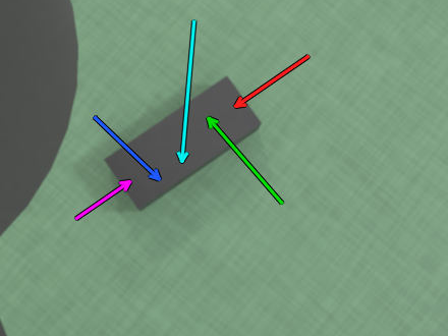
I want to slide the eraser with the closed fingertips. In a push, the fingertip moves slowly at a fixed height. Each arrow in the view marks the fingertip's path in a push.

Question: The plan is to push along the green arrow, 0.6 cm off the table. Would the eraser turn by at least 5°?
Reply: Yes
